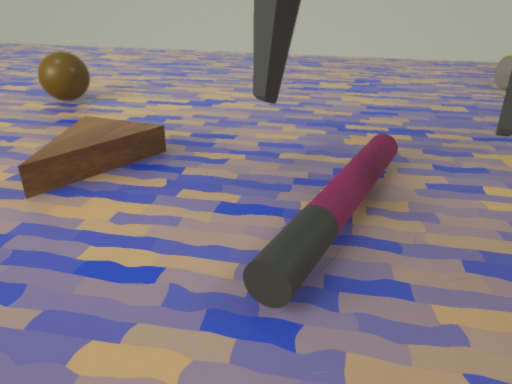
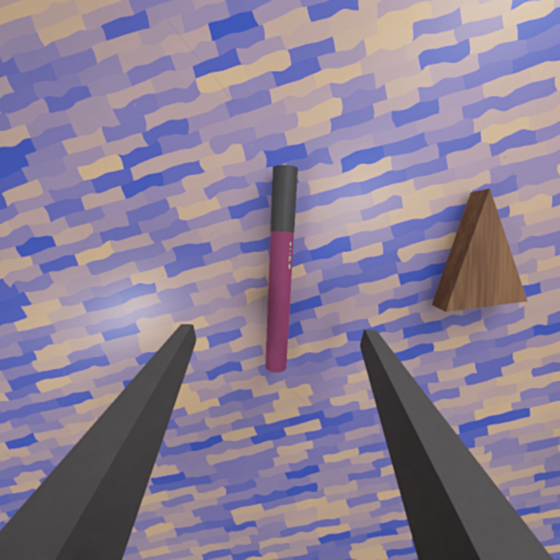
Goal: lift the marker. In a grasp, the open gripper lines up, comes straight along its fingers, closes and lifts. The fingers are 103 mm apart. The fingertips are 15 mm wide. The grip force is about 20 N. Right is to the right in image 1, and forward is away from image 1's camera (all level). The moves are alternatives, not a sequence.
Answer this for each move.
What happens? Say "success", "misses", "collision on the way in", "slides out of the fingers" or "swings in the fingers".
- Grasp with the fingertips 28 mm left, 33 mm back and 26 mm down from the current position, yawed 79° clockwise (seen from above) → collision on the way in
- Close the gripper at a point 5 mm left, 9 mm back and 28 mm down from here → success
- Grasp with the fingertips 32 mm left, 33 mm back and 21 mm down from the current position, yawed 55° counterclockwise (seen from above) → slides out of the fingers
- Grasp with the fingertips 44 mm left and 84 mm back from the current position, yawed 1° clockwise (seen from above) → misses
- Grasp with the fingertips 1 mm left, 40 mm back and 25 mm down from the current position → success
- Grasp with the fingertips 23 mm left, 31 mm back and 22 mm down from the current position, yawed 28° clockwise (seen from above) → slides out of the fingers
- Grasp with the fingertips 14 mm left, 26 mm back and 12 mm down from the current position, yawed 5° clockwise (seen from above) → misses
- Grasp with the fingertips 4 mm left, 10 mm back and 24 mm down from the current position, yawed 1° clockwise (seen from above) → success
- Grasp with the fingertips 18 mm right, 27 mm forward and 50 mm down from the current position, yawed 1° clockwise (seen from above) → collision on the way in
